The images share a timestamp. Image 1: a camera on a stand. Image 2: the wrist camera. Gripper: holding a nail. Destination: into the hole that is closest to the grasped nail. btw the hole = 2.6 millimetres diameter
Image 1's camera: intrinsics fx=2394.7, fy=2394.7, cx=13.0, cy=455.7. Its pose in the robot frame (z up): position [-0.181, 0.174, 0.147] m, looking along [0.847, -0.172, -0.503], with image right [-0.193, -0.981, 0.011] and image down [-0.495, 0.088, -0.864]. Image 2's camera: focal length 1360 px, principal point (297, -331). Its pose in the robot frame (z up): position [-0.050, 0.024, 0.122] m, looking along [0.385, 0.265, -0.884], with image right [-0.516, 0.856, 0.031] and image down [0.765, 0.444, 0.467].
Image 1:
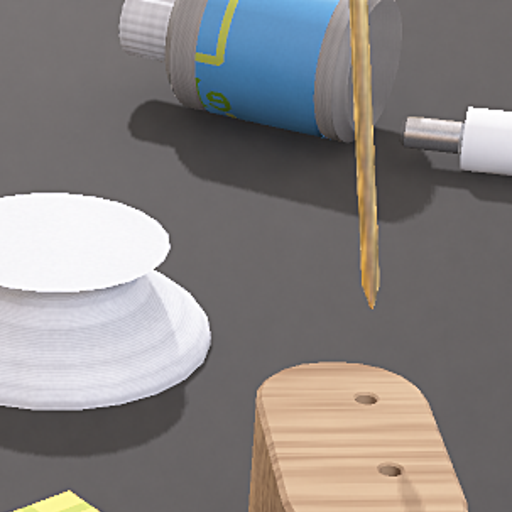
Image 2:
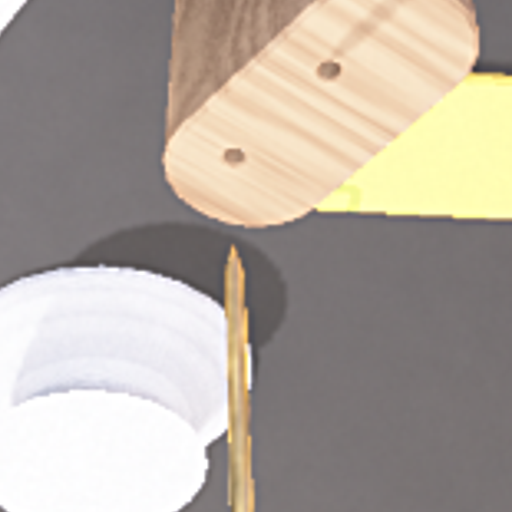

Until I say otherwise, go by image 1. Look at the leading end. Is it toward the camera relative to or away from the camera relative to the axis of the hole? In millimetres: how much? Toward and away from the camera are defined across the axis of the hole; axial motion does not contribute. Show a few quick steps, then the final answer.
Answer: Image 1: leading end at (371, 308), hole at (366, 398)
Image 2: leading end at (233, 247), hole at (234, 157)
Let g be the gap along the axis, d the offset away from image 1's camera, and s the offset to the right in image 1
s ≈ -0.3 mm
In image 1 it looks 10.4 mm out along the axis: 0.88 g + 0.47 d = 10.4
In image 2 it looks 0.0 mm across the axis (right is positive): -0.77 d - 0.64 s = 0.0
Solving: g = 11.7 mm, d = 0.2 mm
=> 0.2 mm away
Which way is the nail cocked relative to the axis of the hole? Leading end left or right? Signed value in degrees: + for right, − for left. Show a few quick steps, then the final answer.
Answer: Leading end at (371, 308)
30 mm back along its center line: (360, 59)
If it were straight, that would be at (395, 64)
The difference has a component of 34.8 px left
At about 9.14 px/mm, that's 34.8 / 9.14 = 3.8 mm
Its back end leans asin(3.8 / 30) = 7° that way, so its leading end points right
=> 7
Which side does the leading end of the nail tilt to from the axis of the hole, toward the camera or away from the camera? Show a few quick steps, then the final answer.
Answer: If it were straight, the nail would be seen about 64° from end-on
It's seen about 67° from end-on
Its back end leans 67 - 64 = 3° away from the camera, so its leading end points toward the camera
=> Toward
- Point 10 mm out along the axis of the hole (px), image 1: (373, 322)
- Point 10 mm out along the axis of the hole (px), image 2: (233, 231)
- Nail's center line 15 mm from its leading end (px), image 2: (237, 389)
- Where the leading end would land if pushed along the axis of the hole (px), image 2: (234, 160)
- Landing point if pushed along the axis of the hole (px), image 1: (363, 396)
